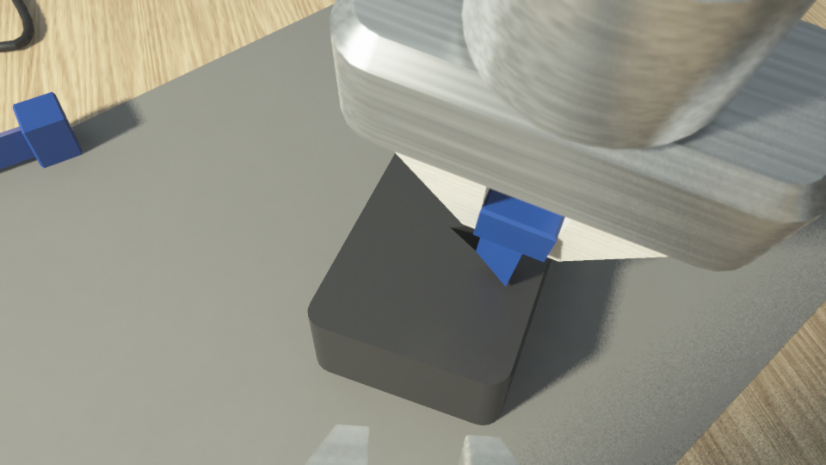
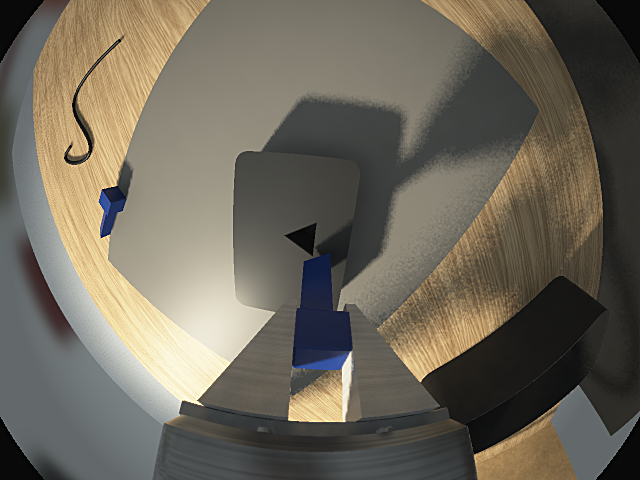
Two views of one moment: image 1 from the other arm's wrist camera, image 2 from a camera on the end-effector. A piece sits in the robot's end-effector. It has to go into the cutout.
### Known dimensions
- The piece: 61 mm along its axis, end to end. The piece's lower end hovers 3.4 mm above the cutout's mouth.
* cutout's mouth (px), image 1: (480,235)
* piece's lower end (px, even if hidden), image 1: (500,262)
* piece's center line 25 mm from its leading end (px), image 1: (511,237)
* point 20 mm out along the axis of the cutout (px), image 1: (485,200)
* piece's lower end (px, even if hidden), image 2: (319,261)
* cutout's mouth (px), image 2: (304,238)
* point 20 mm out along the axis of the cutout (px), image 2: (298,250)
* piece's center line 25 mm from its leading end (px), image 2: (319,294)
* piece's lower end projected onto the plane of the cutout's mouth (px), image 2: (320,259)
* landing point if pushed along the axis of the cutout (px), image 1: (499,267)
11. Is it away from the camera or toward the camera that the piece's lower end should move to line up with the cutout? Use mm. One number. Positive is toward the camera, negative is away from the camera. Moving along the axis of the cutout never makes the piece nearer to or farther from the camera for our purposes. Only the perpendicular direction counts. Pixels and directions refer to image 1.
-13.5
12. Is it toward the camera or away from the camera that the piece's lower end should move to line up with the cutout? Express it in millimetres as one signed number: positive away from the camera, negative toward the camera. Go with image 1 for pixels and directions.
13.5
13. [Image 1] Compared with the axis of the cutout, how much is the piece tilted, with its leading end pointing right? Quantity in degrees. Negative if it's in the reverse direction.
-4
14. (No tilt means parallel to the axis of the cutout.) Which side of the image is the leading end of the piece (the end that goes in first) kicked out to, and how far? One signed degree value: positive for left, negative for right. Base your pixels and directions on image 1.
4°
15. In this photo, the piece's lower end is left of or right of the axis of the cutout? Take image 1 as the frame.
right
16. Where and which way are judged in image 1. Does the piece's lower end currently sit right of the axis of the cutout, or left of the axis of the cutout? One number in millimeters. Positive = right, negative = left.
8.4
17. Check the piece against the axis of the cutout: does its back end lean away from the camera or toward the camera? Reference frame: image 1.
toward
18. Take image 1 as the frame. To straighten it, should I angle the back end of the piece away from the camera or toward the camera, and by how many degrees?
Away from the camera, 18 degrees
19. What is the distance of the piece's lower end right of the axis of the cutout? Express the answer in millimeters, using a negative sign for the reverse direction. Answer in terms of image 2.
13.1
